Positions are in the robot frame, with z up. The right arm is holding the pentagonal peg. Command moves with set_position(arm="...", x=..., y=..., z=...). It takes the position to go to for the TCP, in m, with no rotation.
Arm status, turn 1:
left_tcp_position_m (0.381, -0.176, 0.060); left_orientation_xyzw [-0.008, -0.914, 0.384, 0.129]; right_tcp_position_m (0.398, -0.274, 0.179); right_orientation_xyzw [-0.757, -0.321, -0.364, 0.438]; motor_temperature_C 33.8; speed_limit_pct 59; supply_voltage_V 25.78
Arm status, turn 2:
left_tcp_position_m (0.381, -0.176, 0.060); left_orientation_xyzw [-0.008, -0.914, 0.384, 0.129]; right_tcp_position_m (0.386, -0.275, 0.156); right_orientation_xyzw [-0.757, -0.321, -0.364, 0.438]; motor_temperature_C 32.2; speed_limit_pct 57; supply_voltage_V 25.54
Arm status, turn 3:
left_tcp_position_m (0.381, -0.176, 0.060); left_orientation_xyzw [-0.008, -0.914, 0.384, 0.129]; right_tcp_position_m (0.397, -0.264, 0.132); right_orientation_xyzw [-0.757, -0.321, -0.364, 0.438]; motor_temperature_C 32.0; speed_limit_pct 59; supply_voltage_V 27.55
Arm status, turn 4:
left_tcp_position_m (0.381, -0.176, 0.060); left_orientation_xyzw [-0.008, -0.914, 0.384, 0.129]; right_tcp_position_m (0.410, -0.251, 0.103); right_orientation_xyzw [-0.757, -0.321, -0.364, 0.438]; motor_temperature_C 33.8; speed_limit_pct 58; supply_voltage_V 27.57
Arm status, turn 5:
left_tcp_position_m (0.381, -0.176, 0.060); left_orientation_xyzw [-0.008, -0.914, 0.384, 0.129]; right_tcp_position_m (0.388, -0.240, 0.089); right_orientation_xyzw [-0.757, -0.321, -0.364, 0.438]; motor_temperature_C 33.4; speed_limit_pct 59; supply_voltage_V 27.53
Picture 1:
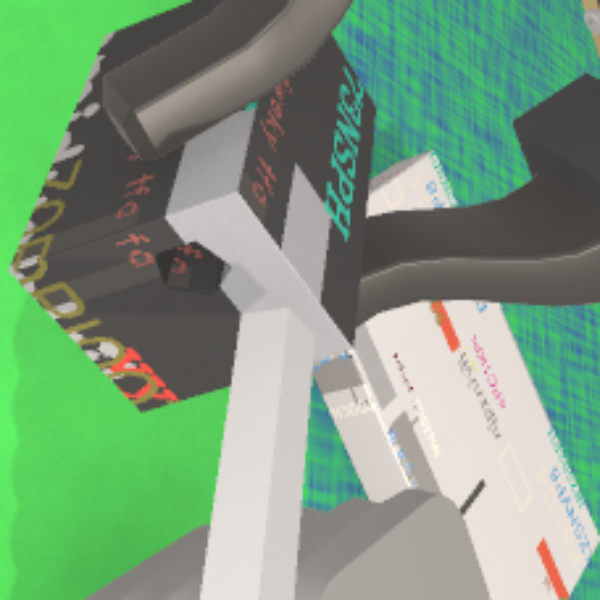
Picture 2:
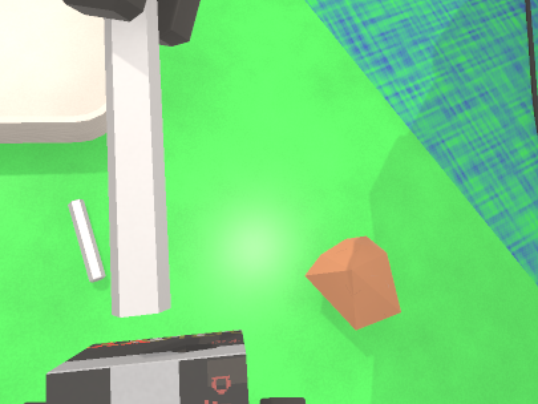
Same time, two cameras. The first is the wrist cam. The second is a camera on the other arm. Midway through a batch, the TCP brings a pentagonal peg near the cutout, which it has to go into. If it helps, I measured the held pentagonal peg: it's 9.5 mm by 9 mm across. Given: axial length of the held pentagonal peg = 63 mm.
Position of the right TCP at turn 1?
(0.398, -0.274, 0.179)
